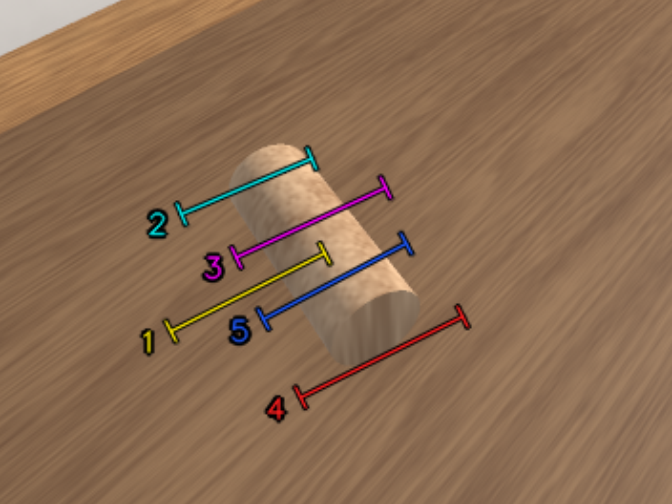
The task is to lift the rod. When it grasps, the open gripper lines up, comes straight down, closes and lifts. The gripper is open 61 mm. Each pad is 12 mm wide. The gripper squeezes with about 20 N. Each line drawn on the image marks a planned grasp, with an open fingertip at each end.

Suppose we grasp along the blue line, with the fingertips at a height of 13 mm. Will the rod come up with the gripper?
Yes.
